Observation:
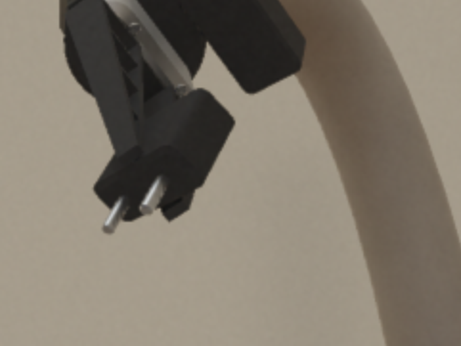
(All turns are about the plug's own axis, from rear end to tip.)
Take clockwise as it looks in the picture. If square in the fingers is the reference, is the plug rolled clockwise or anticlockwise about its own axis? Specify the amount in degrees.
8° anticlockwise
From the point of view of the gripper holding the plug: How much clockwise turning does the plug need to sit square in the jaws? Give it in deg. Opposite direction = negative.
-8
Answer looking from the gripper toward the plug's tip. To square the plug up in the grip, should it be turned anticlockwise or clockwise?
Anticlockwise
